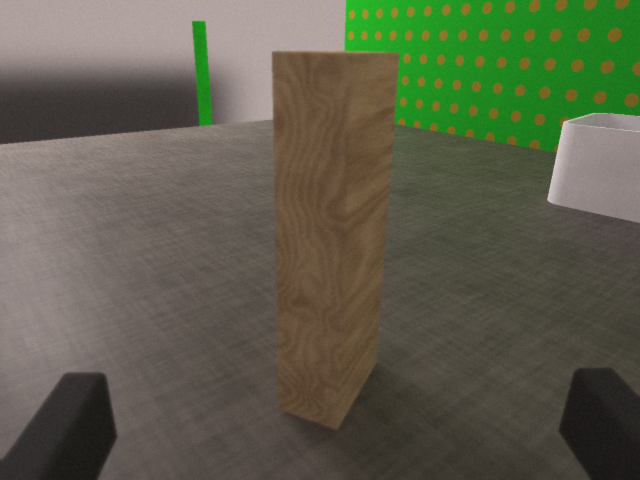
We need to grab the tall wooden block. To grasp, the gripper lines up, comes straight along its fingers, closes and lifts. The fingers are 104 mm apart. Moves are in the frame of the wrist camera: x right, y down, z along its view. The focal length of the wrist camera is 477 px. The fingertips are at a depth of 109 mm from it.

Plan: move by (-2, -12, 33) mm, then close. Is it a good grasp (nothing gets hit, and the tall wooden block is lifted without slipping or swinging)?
No
